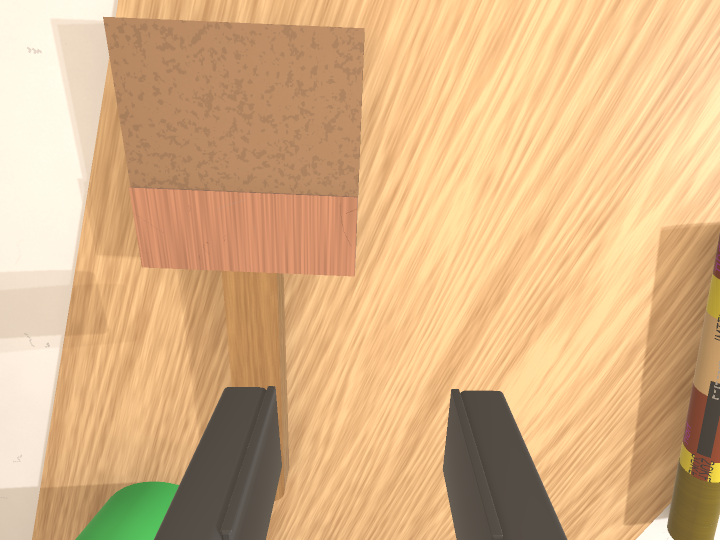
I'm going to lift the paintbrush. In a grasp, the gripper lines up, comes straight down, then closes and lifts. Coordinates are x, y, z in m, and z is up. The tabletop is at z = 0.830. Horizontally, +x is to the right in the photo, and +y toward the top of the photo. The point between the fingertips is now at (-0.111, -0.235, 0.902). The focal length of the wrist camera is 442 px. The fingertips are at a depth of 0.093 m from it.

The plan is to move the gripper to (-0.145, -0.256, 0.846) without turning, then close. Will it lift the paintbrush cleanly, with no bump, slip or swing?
No.

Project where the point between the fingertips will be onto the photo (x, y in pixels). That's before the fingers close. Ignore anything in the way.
(265, 359)

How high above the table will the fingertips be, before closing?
0.016 m

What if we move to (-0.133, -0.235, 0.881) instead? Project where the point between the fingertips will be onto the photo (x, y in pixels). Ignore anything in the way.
(278, 368)

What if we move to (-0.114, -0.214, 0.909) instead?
(344, 368)

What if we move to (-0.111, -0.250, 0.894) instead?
(363, 454)

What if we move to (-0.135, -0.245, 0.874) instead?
(279, 385)

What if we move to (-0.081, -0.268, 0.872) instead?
(464, 444)
